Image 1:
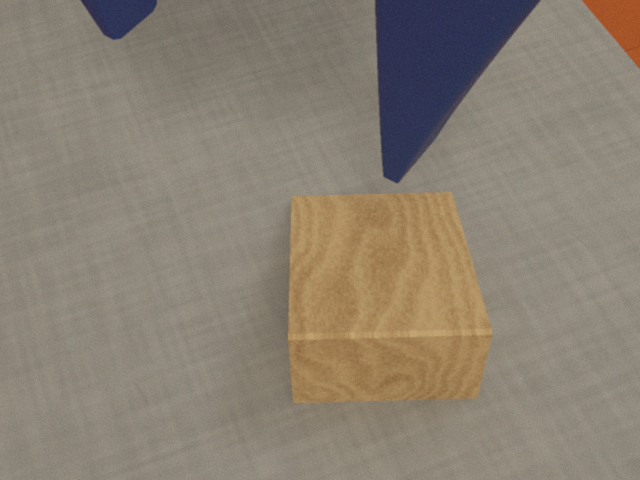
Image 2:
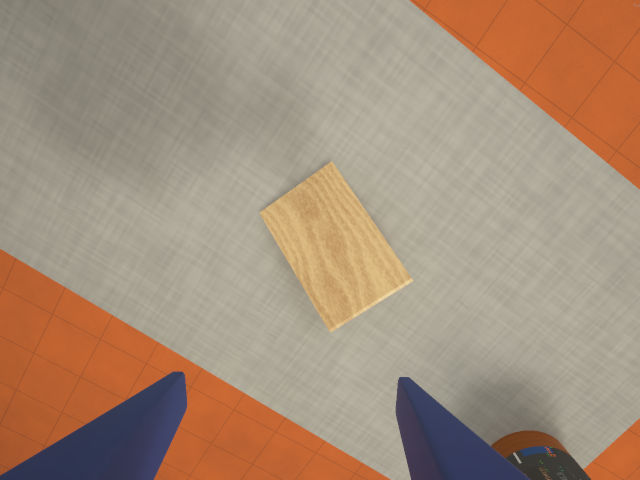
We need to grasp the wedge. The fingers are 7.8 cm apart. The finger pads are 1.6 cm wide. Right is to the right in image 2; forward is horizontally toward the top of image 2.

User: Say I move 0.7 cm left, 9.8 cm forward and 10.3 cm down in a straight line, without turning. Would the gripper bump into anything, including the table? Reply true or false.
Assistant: false
